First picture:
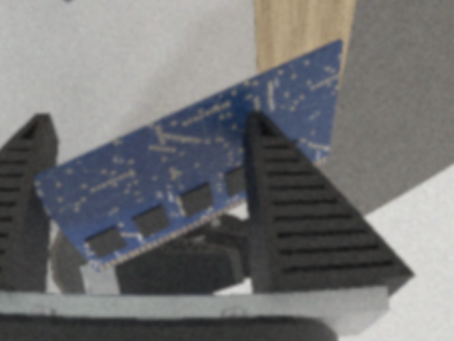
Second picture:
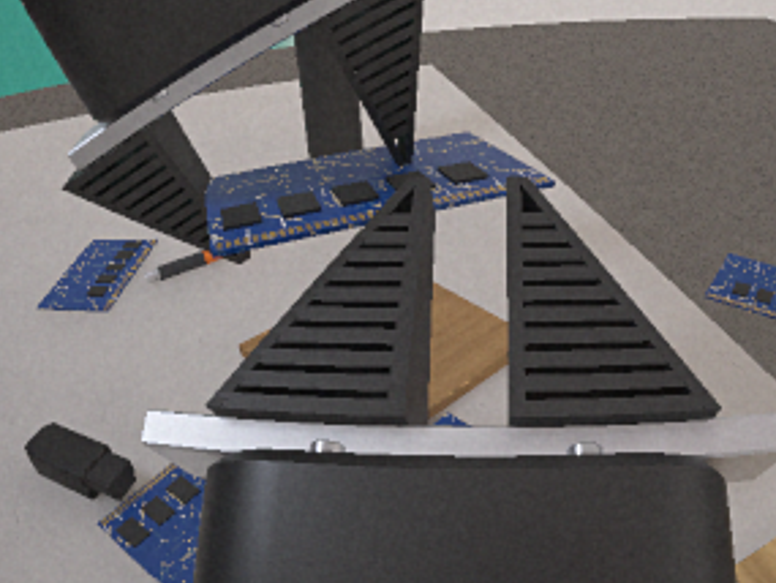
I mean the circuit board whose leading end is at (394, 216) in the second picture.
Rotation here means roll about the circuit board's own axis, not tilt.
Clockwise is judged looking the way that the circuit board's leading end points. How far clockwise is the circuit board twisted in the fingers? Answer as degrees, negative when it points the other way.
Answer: -24
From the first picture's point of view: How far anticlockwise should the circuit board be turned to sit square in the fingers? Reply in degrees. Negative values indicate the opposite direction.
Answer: -24
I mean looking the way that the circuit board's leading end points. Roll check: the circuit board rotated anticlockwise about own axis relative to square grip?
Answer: yes
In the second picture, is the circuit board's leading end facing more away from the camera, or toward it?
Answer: toward
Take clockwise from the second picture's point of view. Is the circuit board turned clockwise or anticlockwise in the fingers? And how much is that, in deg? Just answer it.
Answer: 24 degrees clockwise
